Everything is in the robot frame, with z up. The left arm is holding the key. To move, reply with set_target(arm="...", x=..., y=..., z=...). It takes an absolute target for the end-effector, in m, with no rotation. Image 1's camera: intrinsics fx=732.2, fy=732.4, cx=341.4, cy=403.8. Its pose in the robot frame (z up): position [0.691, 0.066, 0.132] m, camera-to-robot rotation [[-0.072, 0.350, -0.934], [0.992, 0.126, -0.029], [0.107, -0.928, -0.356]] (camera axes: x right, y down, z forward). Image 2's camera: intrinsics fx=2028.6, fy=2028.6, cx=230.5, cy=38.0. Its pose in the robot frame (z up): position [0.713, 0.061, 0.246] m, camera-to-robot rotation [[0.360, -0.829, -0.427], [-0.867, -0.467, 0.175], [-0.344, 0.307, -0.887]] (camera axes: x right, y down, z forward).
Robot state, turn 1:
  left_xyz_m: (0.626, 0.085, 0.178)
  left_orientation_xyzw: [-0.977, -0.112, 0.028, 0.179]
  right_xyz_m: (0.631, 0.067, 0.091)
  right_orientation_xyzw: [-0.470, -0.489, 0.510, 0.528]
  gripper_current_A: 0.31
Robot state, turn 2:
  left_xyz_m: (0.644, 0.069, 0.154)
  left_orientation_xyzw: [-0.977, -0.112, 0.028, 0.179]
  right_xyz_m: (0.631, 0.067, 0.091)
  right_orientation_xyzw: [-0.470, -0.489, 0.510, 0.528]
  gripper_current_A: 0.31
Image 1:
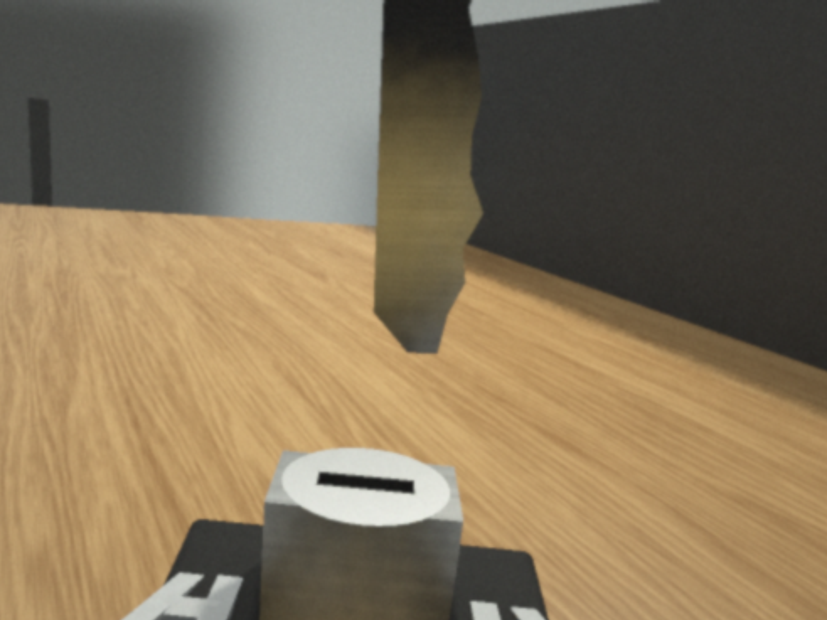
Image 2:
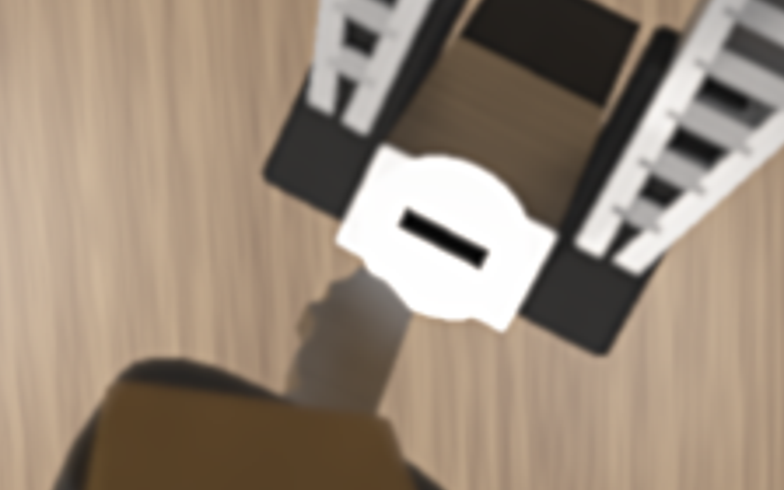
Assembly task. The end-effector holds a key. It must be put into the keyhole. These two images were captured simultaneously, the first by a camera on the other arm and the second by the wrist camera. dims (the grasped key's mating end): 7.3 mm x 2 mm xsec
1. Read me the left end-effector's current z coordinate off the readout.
0.154
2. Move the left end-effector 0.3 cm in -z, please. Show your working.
Now at (0.644, 0.069, 0.154)
Move by (0.000, 0.000, -0.003)
x: 0.644 + 0.000 = 0.644
y: 0.069 + 0.000 = 0.069
z: 0.154 - 0.003 = 0.151
Answer: set_target(arm="left", x=0.644, y=0.069, z=0.151)
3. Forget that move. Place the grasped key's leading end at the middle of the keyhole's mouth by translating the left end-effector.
set_target(arm="left", x=0.644, y=0.066, z=0.142)
